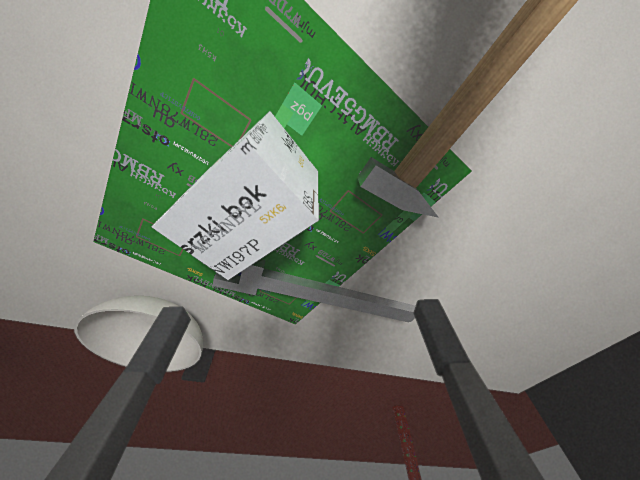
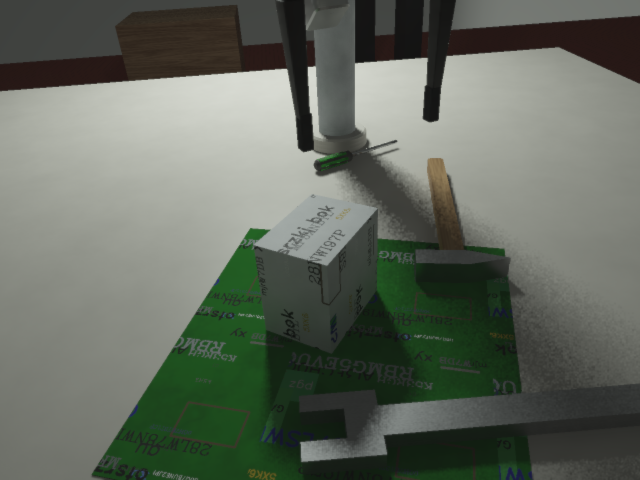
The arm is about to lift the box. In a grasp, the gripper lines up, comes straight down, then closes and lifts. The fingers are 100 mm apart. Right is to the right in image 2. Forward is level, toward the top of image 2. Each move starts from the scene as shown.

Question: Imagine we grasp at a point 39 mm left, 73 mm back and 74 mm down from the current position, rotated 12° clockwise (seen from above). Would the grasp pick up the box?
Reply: No

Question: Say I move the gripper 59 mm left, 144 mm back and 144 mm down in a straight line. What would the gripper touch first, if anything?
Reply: The box

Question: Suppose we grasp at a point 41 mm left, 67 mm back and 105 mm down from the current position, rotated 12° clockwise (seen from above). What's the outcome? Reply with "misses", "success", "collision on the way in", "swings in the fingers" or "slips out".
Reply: slips out
